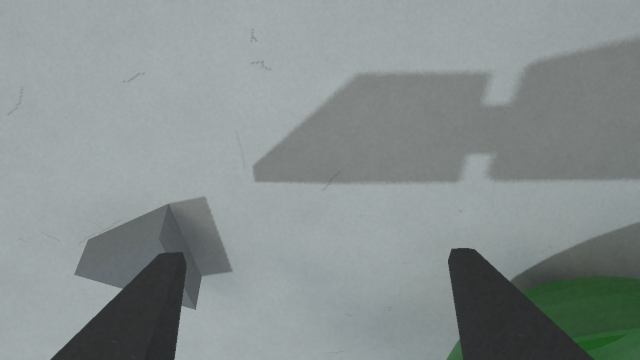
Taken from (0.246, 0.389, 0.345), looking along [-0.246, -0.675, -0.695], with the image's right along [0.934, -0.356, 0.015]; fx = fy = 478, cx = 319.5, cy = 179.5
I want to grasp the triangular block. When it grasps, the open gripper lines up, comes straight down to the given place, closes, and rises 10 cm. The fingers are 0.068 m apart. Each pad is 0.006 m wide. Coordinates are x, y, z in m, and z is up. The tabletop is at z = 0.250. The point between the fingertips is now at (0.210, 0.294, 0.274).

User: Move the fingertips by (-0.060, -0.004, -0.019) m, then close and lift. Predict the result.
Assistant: It's held firmly, and lifts cleanly.
